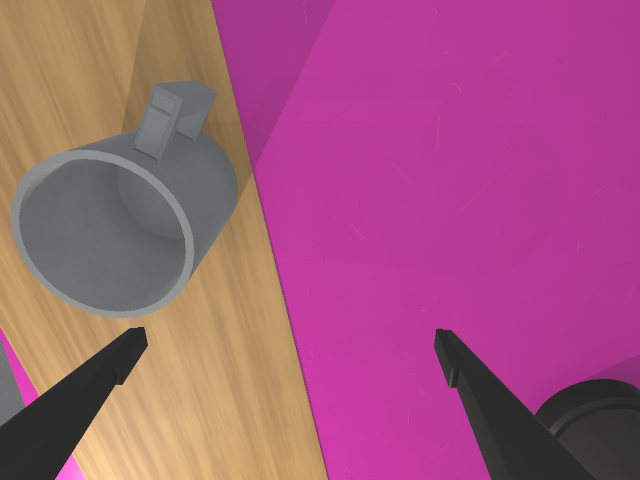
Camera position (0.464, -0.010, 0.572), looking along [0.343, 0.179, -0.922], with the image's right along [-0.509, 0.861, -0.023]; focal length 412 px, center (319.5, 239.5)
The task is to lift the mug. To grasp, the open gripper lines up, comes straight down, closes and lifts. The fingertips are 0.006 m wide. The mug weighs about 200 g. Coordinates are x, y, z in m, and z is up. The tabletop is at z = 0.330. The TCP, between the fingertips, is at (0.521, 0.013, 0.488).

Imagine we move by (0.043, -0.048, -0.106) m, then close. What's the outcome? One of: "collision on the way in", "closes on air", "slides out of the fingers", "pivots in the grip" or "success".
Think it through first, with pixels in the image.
Open fingertips: (111, 228) and (252, 227)
Their height above the table: 0.053 m
Way in: clear.
The fingers overlap it by 0.035 m from their tips.
Width at the pads: 0.004 m
Once gripped, the pads press on it head-on.
Weight: about 200 g
Center of mass: (155, 194), 0.034 m horizontally from the middle of where it's gripped
The pads can hold that.
Answer: success
